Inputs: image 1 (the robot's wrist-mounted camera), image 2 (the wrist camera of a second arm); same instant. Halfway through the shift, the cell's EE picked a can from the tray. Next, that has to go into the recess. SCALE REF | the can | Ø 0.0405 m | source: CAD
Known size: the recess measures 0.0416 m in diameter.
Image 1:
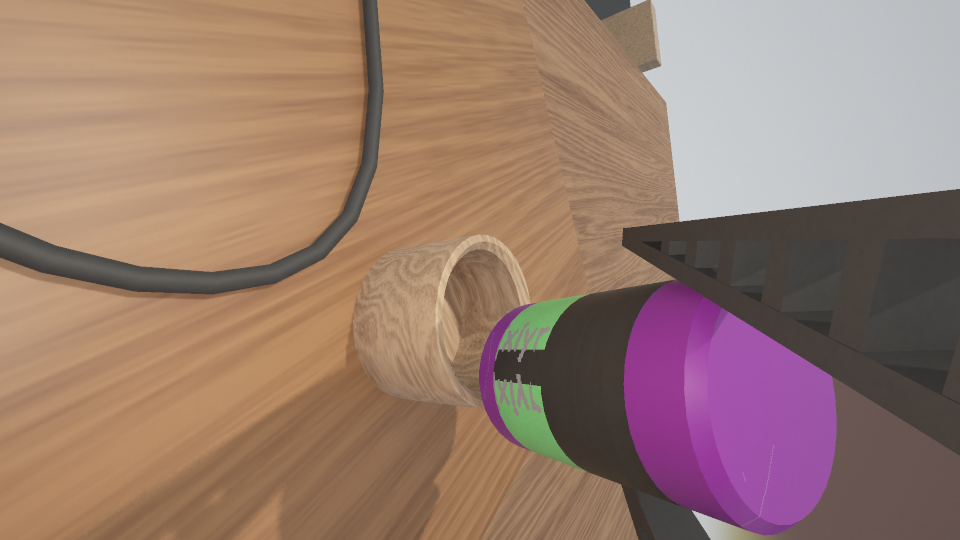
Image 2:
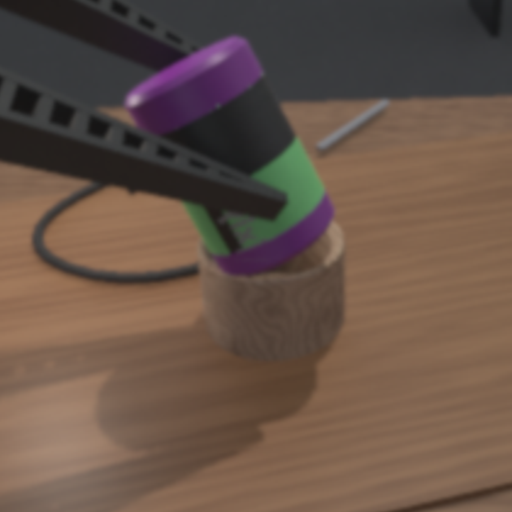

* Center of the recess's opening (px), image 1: (492, 319)
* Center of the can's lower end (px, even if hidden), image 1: (537, 373)
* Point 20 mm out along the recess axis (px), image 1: (556, 317)
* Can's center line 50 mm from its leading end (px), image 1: (702, 388)
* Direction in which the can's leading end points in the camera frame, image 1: [-0.48, 0.15, 0.86]
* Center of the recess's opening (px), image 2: (270, 240)
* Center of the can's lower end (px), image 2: (279, 242)
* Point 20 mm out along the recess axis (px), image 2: (268, 188)
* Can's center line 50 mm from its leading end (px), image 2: (202, 103)
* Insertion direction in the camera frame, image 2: [0.03, 0.89, 0.45]
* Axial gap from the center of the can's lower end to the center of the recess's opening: 9.8 mm
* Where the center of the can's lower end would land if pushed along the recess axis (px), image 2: (281, 268)
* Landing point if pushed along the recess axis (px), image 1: (508, 372)
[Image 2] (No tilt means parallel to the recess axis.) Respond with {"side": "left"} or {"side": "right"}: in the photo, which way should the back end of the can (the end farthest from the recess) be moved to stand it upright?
{"side": "right"}
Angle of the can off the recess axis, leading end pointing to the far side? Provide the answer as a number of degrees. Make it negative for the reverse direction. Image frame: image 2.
-11
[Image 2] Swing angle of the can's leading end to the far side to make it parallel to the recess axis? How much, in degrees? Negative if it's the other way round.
11
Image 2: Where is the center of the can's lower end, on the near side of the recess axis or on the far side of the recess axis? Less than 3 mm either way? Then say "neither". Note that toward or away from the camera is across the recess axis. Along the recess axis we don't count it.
Near side
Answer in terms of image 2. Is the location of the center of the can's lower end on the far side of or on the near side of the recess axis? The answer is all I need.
Near side
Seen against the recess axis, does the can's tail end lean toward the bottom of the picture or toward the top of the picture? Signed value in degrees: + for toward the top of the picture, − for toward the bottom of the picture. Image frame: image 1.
1
